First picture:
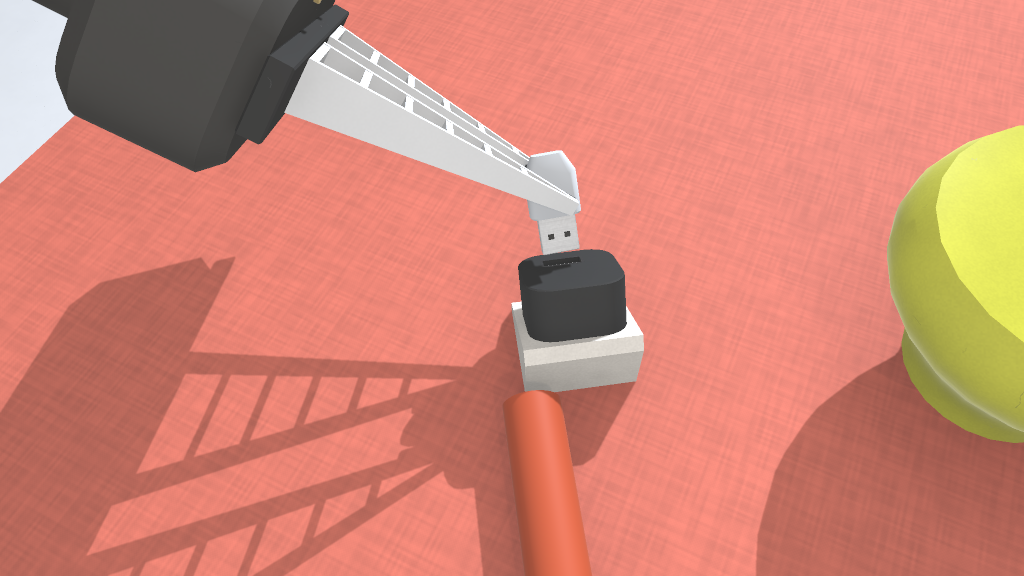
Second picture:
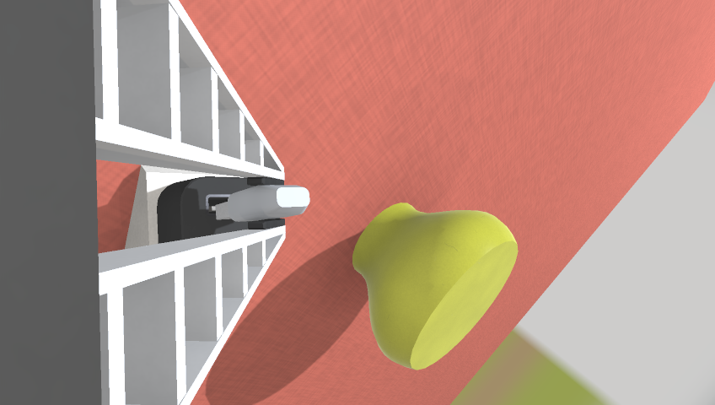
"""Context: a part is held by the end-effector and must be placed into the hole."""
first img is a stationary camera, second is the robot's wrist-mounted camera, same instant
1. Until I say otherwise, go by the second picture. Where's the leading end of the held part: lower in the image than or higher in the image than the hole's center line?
lower

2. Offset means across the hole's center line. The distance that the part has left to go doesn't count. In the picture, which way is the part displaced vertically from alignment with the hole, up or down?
Down

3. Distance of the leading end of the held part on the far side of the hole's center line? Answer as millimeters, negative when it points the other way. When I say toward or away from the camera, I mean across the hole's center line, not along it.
-1

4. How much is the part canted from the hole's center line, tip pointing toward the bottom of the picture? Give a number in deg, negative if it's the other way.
+4

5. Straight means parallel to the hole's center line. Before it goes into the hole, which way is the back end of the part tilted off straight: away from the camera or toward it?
The back end is tilted 3° toward the camera.

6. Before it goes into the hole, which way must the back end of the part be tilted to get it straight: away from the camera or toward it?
The back end must be tilted 3° away from the camera.

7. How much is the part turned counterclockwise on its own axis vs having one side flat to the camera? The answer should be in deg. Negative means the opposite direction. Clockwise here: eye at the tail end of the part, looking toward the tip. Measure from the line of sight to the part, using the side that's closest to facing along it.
-11

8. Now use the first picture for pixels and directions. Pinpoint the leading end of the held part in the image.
[560, 250]

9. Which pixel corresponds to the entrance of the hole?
[561, 261]

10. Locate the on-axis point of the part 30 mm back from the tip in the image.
[547, 159]

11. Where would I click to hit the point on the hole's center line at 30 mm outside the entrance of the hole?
[555, 172]

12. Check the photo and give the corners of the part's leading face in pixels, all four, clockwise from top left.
[541, 251], [577, 245], [580, 248], [543, 255]

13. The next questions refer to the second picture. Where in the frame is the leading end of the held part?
[234, 211]

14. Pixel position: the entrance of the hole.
[227, 205]

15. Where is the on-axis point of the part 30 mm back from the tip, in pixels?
[289, 198]

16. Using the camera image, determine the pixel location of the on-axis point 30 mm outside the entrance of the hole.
[285, 198]

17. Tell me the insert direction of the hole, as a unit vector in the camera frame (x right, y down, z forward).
[-0.74, 0.06, 0.67]

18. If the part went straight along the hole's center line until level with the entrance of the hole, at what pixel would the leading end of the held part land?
[226, 212]

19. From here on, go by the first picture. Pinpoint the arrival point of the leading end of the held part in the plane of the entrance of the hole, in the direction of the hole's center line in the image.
[561, 264]
